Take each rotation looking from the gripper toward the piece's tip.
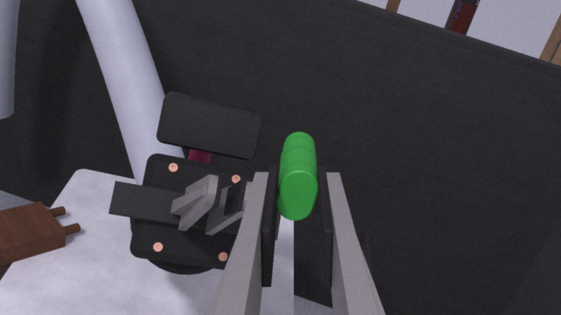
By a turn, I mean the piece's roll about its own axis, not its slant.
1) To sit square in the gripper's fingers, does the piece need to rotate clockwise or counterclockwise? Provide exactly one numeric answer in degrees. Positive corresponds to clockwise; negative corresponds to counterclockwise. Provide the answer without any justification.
-14
